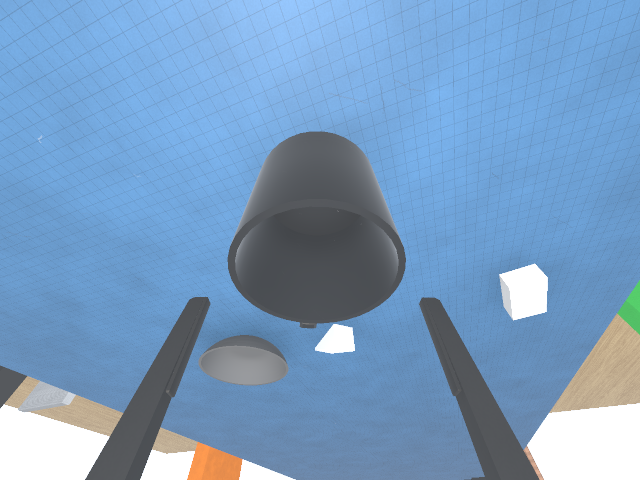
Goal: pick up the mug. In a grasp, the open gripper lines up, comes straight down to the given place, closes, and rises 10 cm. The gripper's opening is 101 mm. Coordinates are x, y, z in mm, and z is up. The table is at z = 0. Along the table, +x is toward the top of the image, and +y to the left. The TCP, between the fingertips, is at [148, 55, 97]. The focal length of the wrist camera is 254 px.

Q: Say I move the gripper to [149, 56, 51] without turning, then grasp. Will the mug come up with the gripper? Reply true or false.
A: true

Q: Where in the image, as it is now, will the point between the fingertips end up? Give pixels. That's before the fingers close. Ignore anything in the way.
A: [314, 237]

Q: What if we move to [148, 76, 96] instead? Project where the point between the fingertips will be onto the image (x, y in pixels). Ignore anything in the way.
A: [271, 299]

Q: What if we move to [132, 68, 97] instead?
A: [290, 319]
